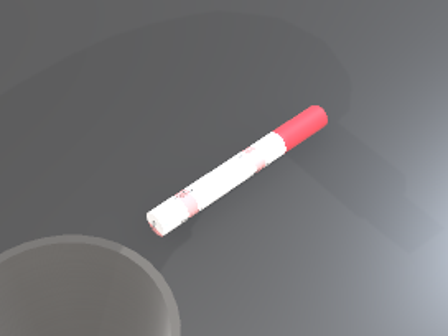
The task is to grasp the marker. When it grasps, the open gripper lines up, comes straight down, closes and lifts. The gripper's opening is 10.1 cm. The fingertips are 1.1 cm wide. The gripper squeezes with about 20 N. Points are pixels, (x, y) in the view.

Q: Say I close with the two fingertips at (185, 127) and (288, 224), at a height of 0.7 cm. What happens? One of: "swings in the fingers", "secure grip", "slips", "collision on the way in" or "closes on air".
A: secure grip
